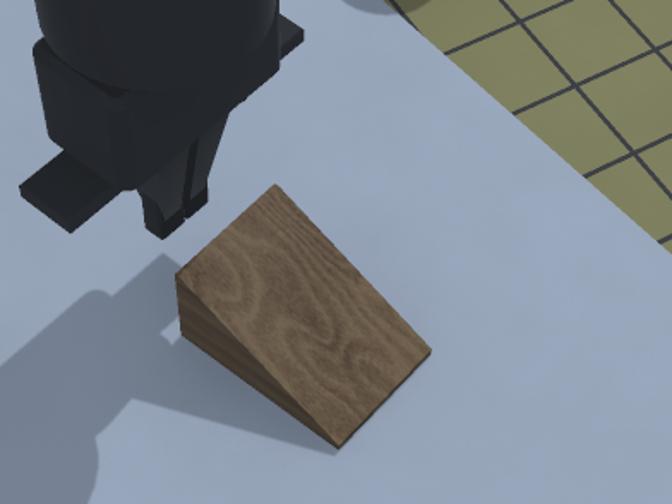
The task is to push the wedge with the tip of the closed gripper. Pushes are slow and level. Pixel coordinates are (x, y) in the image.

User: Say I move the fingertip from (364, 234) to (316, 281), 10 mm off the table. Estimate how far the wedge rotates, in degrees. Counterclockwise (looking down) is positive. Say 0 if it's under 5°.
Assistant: 0
